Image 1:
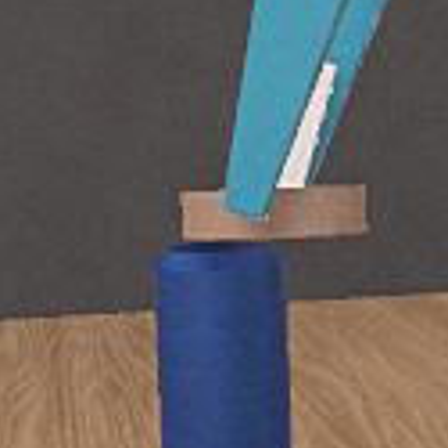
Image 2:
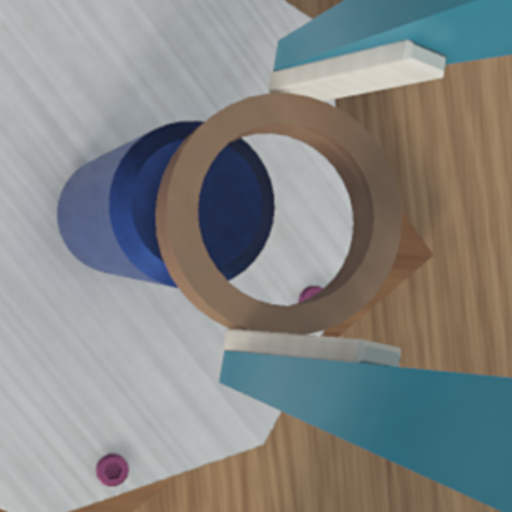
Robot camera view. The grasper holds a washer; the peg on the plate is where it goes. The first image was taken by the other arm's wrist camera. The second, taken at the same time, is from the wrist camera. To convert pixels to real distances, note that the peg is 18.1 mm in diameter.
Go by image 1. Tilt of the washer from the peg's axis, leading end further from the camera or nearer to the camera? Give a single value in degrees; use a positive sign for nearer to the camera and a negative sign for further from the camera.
+5
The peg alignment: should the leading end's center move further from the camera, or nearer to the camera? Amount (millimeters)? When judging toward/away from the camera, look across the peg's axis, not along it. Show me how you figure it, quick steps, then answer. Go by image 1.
Image 1: leading end at [275, 236], peg at [219, 246]
Image 2: leading end at [270, 220], peg at [197, 204]
Let g be the gap along the axis, d the offset away from image 1's camera, and s the offset to the right in image 1
s ≈ 7.7 mm
In image 1 it looks 1.0 mm out along the axis: 0.99 g + 0.12 d = 1.0
In image 2 it looks 2.6 mm across the axis (down is positive): -0.99 d + 0.16 s = 2.6
Solving: g = 1.2 mm, d = -1.4 mm
Answer: 1.4 mm further
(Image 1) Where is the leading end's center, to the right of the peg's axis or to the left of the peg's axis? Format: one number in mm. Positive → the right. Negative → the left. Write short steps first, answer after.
Leading end at [275, 236], peg at [219, 246]
Gap along the axis ≈ 1.2 mm
Pushed straight on, it lands at [275, 245]
Its miss has a component of 56.7 px to the right
Scale that way ≈ 7.39 px/mm
Offset = 56.7 / 7.39 = 7.7 mm
Answer: +7.7
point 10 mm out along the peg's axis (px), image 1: [216, 172]
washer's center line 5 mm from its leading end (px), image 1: [273, 199]
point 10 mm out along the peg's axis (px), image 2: [219, 201]
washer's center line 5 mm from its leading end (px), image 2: [283, 215]
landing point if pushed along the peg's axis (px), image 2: [267, 220]
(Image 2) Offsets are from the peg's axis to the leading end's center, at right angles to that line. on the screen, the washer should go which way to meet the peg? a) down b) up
b
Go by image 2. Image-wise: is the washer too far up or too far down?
Too far down
